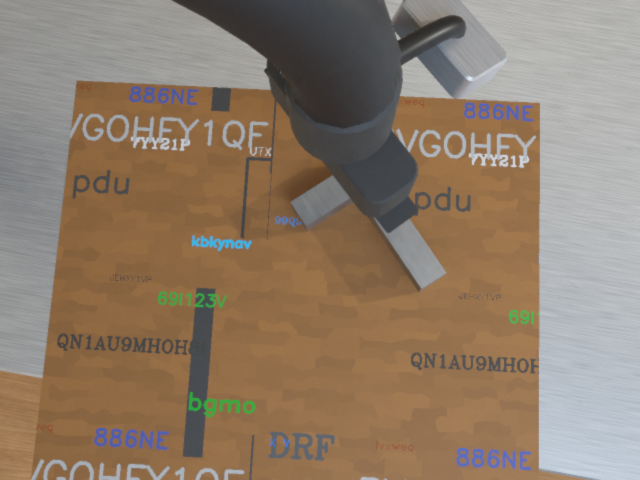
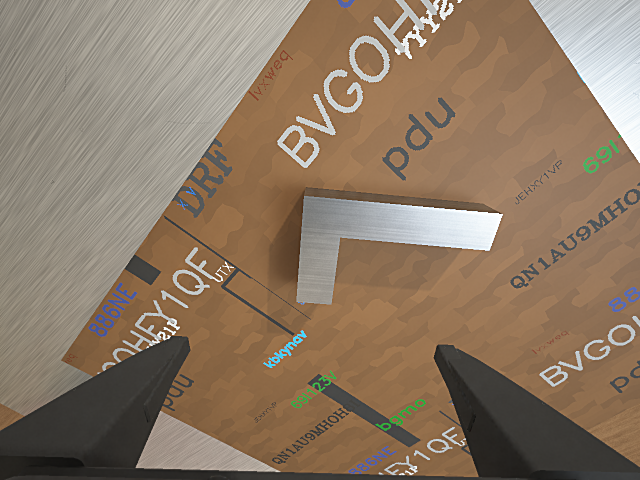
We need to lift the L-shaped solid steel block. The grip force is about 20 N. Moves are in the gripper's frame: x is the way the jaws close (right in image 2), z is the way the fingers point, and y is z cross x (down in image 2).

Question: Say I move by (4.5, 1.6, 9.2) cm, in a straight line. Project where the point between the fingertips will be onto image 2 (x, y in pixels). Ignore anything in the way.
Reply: (379, 270)

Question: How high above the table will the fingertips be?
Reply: 1.7 cm

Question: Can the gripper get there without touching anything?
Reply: No

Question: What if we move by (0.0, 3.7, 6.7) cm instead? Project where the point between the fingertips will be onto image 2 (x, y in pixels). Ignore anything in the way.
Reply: (314, 314)

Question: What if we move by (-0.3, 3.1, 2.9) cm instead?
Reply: (306, 351)

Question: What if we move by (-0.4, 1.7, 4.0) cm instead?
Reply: (305, 314)

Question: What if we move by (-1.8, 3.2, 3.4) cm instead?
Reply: (278, 345)
